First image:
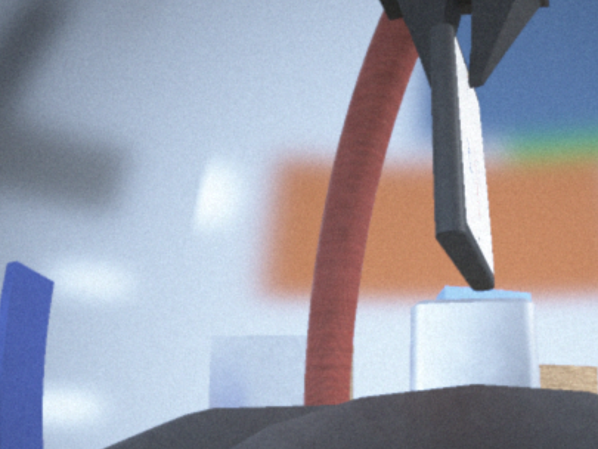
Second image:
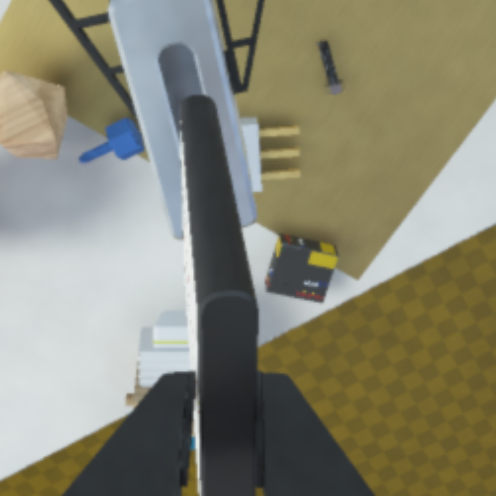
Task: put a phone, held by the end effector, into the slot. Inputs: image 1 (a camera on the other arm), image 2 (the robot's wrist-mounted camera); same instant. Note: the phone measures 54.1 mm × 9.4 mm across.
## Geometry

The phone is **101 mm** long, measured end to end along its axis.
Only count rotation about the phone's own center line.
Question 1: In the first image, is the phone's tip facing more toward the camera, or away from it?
toward
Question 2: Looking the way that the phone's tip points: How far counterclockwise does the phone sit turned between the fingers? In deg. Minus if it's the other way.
0
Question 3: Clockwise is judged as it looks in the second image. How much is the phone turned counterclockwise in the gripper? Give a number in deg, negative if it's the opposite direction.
0
